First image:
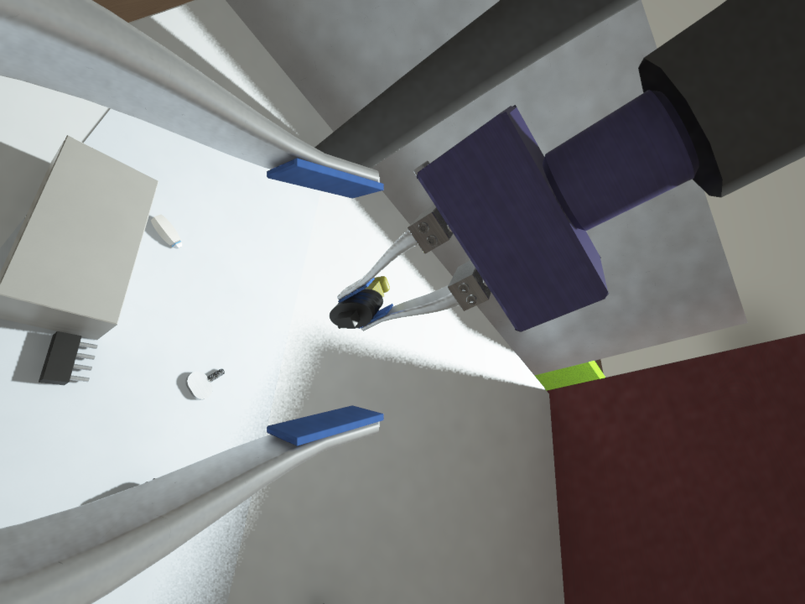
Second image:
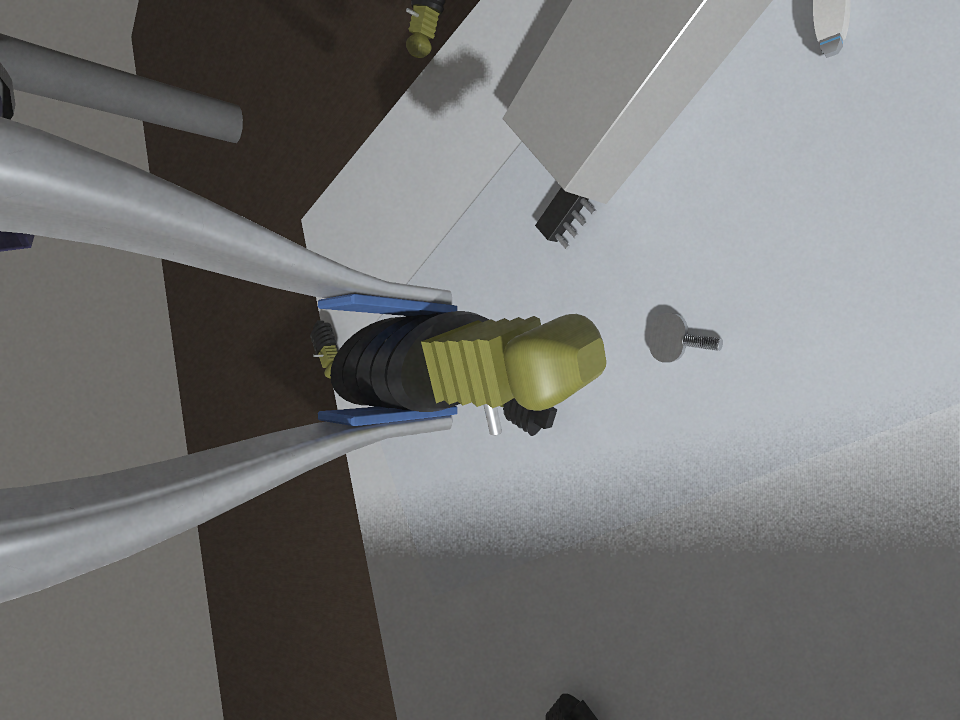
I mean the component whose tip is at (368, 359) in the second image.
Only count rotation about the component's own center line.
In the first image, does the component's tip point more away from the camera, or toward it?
toward
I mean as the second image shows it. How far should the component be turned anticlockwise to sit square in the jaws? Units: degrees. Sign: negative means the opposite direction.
-18
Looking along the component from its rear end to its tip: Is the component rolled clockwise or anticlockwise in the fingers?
anticlockwise
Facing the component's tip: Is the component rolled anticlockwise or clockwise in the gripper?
clockwise
